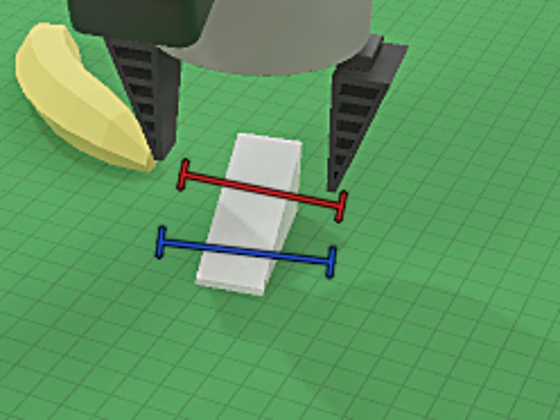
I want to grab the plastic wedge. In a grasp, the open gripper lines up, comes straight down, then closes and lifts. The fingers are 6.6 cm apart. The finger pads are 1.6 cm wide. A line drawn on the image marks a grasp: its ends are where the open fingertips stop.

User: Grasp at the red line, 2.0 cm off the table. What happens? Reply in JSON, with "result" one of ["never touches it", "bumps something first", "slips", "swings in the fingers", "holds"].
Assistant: {"result": "holds"}
